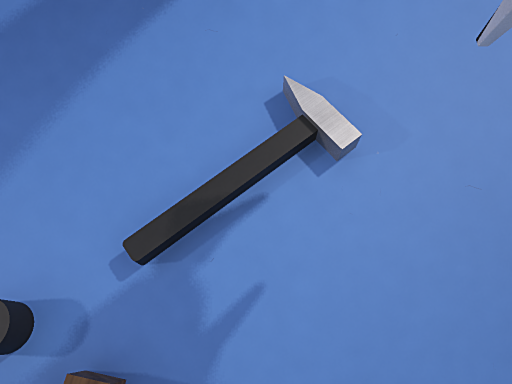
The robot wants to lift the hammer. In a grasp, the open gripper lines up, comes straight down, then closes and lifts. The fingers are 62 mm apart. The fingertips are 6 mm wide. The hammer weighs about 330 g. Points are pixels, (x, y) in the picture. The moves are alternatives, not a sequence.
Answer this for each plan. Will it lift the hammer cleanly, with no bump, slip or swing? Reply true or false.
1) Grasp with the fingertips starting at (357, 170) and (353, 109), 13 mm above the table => false
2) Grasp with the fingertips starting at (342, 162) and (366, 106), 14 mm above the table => false
